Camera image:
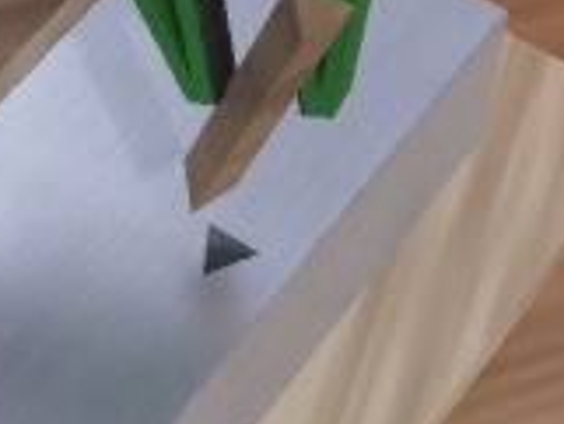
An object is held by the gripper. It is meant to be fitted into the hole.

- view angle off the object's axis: 26°
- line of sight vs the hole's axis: 33°
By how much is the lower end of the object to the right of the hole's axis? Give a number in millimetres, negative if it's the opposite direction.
-2.8
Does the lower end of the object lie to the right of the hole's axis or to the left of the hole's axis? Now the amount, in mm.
2.8 mm left
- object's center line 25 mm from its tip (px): [253, 108]
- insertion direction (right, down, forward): [0.02, 0.62, 0.79]
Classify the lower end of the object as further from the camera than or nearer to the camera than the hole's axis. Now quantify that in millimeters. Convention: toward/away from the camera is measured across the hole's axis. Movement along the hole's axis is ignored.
2.5 mm further
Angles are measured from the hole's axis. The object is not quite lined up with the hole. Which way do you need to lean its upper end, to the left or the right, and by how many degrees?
To the left, 13°
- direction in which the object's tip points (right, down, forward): [-0.20, 0.43, 0.88]
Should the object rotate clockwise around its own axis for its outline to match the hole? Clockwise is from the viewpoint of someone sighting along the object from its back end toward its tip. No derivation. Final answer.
yes
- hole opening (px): [223, 250]
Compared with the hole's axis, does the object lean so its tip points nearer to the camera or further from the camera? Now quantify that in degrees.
12° further
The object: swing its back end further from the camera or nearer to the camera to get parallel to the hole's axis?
further
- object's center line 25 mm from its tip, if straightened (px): [206, 68]
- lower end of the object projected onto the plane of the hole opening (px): [202, 233]
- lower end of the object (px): [203, 186]
